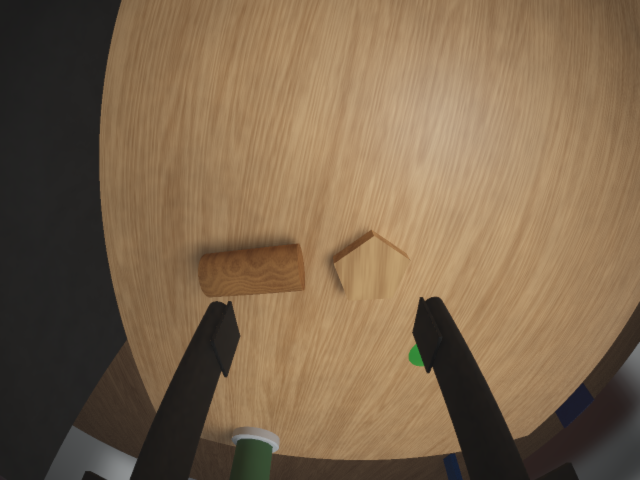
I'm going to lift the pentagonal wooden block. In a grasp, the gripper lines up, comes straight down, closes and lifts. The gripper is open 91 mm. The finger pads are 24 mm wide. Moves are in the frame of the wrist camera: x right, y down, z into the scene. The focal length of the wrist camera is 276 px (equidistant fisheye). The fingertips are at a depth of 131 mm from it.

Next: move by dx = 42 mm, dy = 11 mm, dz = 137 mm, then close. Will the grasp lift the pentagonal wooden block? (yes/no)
yes

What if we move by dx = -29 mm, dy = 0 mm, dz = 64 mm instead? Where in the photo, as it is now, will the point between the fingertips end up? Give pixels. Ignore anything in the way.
[283, 294]

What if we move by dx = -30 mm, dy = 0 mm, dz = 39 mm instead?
[277, 301]
